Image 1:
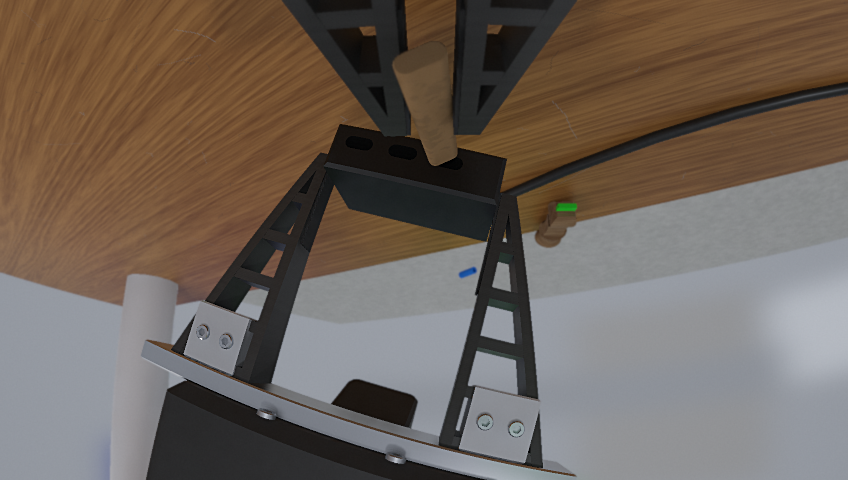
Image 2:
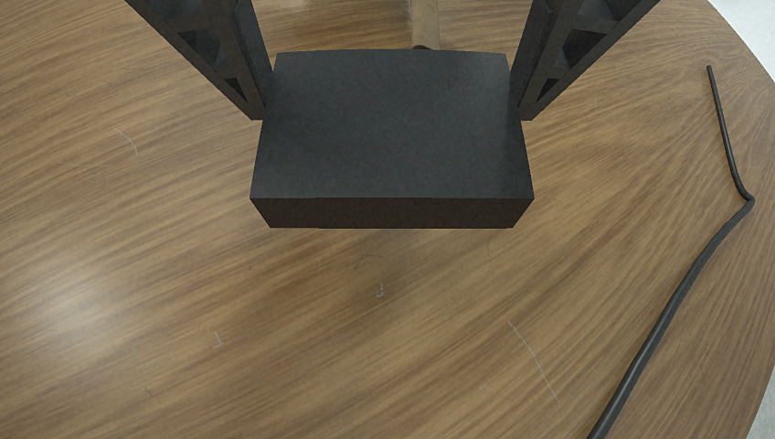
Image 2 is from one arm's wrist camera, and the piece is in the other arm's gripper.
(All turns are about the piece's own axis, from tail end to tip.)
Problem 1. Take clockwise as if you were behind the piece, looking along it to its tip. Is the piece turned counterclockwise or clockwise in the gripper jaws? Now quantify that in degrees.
counterclockwise, 23 degrees

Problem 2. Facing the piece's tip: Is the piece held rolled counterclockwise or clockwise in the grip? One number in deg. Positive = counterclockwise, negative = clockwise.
-23
